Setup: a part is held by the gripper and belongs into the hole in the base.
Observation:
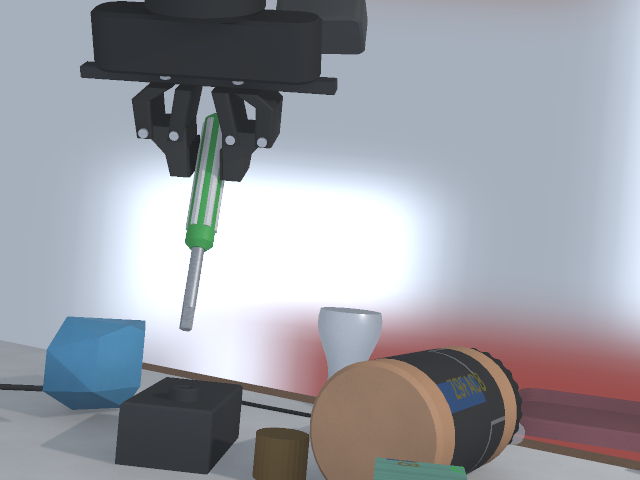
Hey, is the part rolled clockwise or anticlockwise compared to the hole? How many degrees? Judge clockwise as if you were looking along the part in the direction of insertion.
Hard to tell from this view: probably between 16° clockwise and 19° anticlockwise. A closer look or another angle would help.

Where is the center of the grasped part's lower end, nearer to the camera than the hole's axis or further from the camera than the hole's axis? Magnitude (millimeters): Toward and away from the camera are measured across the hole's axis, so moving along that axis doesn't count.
Unclear from this view: probably between 9.0 mm nearer and 2.0 mm further. I'd look again from closer, or from another side.

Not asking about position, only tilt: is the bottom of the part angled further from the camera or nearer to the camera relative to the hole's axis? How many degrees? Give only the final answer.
nearer, 26°

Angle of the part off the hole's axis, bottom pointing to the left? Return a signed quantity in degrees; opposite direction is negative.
+4

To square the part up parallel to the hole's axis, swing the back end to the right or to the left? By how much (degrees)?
left, 4°
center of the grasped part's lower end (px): [185, 329]
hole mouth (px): [184, 386]
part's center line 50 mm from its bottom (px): [201, 230]
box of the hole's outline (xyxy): [177, 385, 191, 388]
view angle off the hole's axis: 80°
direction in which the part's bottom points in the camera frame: [-0.09, 0.89, -0.44]
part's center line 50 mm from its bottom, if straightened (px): [195, 218]
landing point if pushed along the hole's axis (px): [180, 389]
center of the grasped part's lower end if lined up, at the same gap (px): [189, 328]
